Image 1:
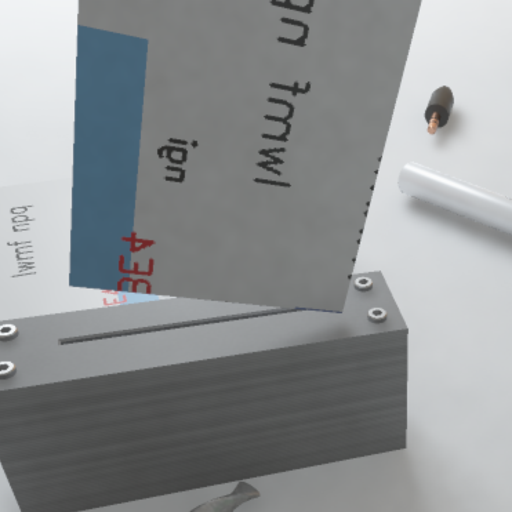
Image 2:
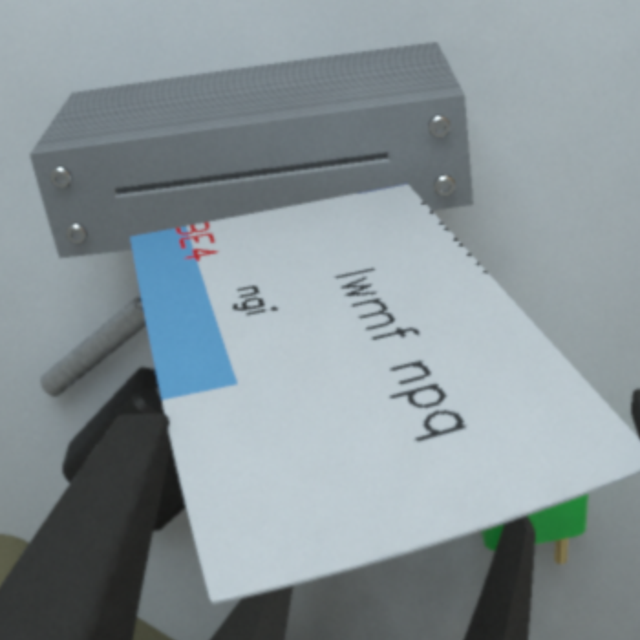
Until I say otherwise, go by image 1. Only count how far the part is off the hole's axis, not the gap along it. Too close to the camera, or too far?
Too close.
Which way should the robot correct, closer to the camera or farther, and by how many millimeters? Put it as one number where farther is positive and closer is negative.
+4.3 mm
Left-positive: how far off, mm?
-4.1 mm
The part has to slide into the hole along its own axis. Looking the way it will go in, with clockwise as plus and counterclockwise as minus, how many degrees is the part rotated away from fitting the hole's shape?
+3°
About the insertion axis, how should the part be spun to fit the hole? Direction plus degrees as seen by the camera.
CCW 3°
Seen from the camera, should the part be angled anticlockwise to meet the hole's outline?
Yes
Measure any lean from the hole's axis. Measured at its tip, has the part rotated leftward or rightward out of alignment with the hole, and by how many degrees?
Leftward, 14°
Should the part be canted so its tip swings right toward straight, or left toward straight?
Right
